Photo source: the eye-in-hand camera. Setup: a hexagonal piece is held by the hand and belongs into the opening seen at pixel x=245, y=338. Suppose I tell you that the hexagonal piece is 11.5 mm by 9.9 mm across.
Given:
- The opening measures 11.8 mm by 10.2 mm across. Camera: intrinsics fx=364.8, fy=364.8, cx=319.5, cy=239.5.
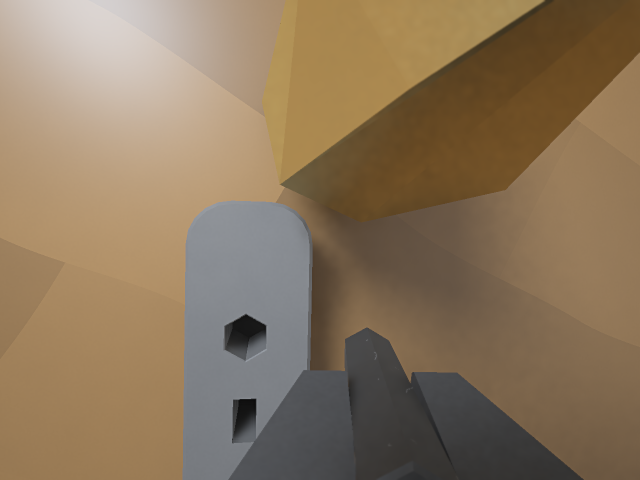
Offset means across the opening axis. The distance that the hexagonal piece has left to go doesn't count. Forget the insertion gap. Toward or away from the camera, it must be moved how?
Toward the camera
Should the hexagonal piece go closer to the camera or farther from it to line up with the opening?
Closer
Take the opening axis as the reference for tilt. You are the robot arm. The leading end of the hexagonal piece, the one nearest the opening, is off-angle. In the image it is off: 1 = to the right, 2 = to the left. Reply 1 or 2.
1
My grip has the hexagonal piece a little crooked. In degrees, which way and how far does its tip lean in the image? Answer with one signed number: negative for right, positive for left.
-10°
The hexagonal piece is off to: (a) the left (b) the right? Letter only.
b
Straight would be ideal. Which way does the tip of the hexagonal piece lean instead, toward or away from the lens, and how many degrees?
Away from the lens, 4°
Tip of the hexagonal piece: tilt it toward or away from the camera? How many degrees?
Toward, 4°
